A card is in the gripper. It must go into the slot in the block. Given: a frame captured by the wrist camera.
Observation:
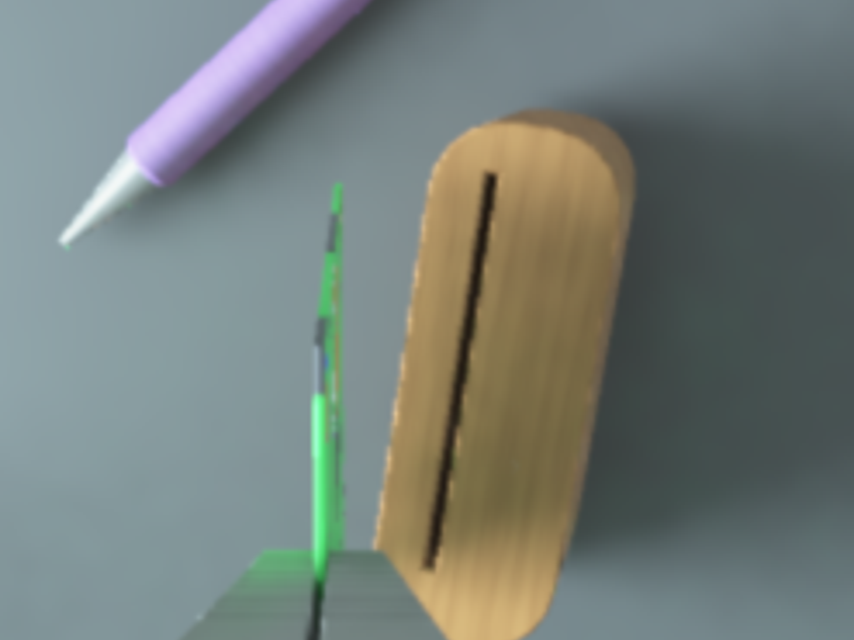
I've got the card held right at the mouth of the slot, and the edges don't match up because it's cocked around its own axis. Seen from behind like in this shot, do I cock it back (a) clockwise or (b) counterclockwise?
a
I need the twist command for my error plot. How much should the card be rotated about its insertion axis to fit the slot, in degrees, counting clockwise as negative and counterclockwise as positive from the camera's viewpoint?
-7.9°
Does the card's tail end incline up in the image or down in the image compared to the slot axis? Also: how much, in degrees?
Down, 4.3°
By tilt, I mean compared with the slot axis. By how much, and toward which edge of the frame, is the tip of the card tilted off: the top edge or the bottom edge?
4.3° toward the top edge
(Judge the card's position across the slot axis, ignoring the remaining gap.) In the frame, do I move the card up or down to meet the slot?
up
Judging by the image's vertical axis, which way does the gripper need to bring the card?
Up
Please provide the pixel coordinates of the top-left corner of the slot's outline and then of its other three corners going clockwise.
(485, 178), (497, 180), (436, 565), (424, 563)
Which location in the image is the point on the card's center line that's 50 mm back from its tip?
(331, 508)
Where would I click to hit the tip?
(339, 385)
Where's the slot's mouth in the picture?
(460, 377)
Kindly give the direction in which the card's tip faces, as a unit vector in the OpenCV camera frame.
[0.00, -0.30, 0.95]
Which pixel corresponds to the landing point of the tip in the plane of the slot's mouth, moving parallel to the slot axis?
(346, 378)
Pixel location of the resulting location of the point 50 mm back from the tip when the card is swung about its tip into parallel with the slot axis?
(246, 472)
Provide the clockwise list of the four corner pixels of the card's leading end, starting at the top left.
(335, 193), (342, 193), (344, 565), (337, 565)
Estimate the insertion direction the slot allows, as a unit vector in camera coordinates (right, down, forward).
[0.18, -0.23, 0.96]
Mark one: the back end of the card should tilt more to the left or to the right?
left
